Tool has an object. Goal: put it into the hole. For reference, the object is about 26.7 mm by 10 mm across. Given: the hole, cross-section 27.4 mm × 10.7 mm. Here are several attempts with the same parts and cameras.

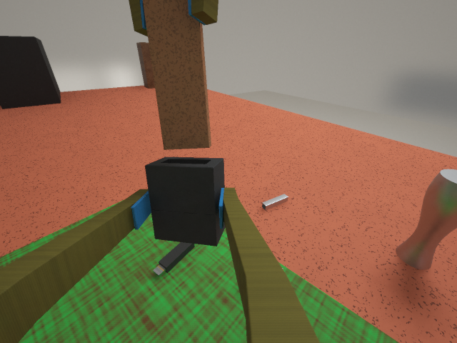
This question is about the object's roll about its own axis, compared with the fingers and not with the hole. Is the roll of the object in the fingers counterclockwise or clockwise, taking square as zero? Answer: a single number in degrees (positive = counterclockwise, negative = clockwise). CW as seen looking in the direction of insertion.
24.3
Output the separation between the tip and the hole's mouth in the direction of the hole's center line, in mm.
7

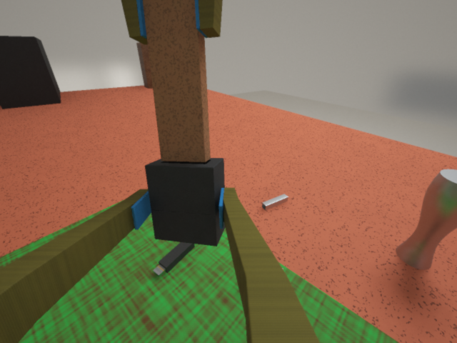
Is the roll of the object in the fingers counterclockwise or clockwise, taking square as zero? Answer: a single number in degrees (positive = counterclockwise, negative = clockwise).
0.0
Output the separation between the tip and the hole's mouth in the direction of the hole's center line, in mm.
1

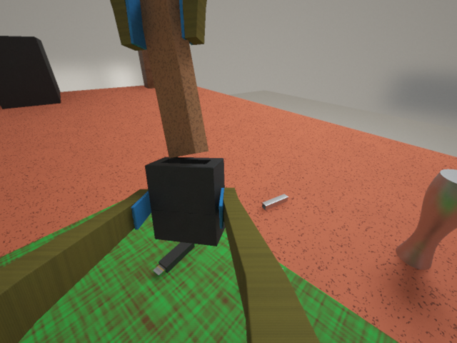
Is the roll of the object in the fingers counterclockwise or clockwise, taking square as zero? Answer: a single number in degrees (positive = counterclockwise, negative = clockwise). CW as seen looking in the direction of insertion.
-30.1
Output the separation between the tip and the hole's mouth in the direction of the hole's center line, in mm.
3
